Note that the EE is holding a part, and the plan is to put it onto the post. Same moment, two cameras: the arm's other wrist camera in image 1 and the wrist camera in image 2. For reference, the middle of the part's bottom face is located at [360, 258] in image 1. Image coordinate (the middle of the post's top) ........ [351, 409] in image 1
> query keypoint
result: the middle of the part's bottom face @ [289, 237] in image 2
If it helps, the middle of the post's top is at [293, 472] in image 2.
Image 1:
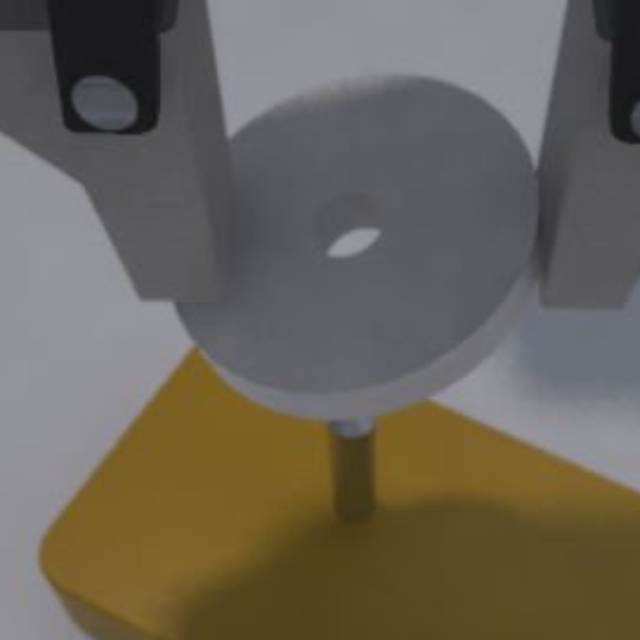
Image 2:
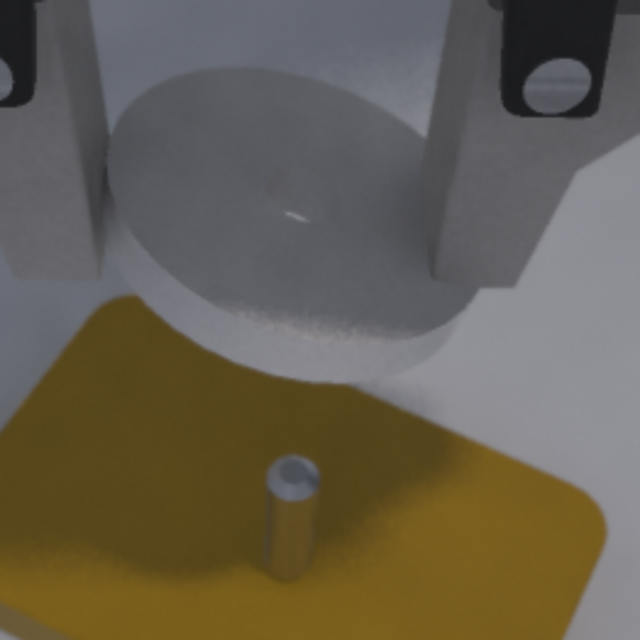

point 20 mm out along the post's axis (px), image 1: [348, 303]
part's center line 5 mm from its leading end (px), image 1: [346, 225]
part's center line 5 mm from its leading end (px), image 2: [304, 196]
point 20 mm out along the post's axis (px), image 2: [300, 372]
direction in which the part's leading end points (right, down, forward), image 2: [-0.26, 0.52, 0.81]
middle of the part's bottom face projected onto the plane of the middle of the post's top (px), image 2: [281, 429]
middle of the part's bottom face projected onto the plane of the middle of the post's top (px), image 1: [362, 448]
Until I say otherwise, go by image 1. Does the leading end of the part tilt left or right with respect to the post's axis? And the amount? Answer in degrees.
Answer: 14.5 deg right
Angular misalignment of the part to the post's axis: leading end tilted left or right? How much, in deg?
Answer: 14.5 deg right
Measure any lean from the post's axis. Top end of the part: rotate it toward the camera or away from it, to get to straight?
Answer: Away
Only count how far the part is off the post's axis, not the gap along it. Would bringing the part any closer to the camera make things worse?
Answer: Yes
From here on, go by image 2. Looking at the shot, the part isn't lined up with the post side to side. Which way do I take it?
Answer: Right
